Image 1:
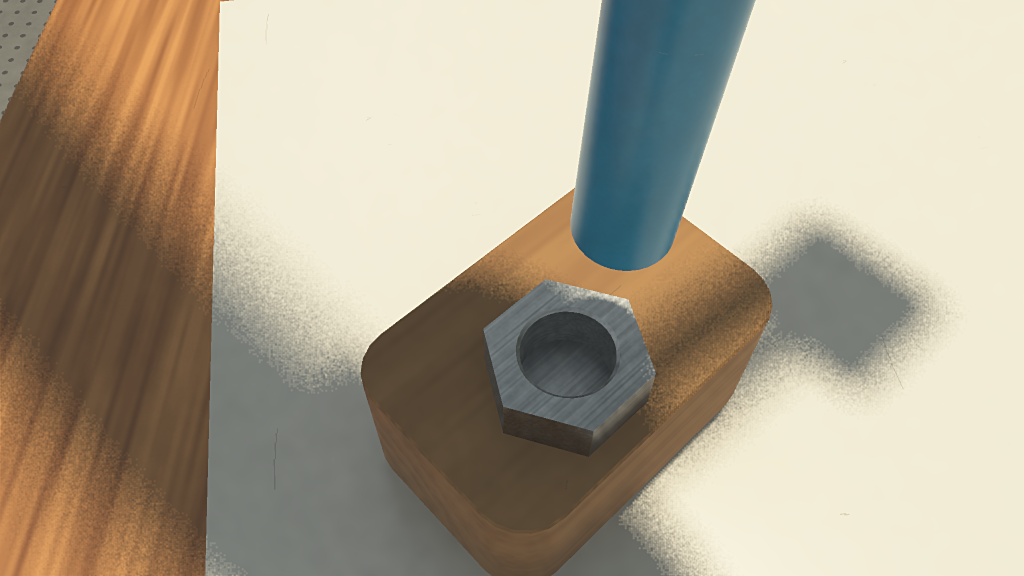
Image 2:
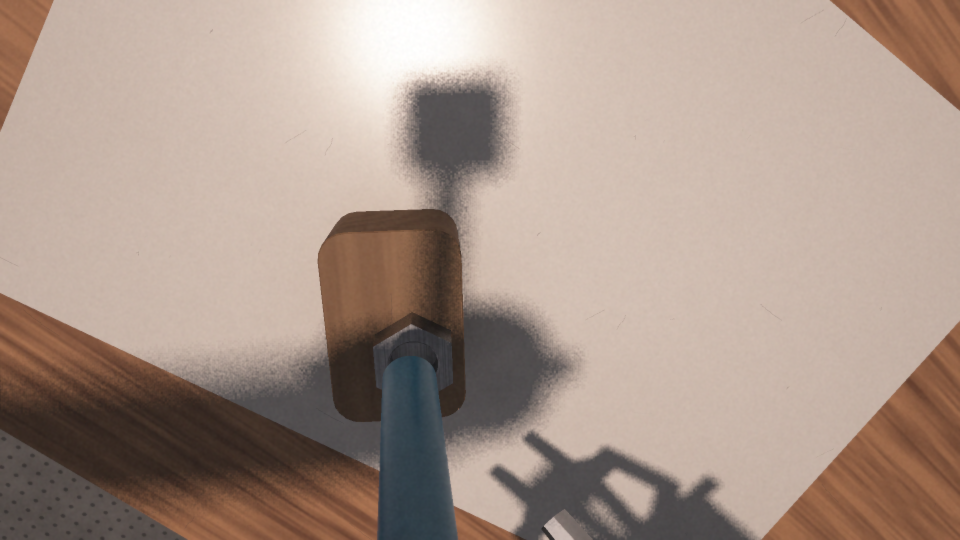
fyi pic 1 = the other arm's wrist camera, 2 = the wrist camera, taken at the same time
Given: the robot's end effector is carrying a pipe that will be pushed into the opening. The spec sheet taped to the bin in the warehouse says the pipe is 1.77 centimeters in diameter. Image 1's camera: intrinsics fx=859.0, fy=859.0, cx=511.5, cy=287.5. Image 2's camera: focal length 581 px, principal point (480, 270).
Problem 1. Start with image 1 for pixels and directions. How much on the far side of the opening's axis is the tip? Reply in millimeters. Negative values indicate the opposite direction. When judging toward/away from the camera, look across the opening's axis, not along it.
+8.3
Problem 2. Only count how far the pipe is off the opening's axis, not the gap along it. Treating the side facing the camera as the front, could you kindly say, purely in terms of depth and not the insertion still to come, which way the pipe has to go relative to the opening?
Toward the front
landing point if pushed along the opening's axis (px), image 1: (605, 319)
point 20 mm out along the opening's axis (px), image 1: (574, 294)
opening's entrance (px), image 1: (568, 350)
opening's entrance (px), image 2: (413, 365)
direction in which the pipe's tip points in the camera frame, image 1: [-0.02, 0.50, 0.87]
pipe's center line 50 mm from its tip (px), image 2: (414, 482)
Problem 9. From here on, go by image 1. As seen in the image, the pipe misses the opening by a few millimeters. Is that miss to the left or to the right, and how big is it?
To the right, 6.3 mm
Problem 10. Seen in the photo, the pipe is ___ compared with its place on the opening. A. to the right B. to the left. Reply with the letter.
A
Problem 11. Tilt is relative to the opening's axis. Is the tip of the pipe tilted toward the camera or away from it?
away
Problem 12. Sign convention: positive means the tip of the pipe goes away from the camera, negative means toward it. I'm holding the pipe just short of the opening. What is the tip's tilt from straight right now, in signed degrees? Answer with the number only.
4
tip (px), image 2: (409, 379)
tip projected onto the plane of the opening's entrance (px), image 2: (412, 340)
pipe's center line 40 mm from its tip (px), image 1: (664, 50)
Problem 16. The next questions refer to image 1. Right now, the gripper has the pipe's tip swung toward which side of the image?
Left
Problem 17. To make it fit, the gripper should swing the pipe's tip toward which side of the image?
Right
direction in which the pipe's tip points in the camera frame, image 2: [-0.14, -0.34, 0.93]
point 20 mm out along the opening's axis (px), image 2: (411, 391)
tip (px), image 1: (622, 225)
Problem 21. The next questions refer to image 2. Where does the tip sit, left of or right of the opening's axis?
left
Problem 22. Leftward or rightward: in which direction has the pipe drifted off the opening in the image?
Leftward
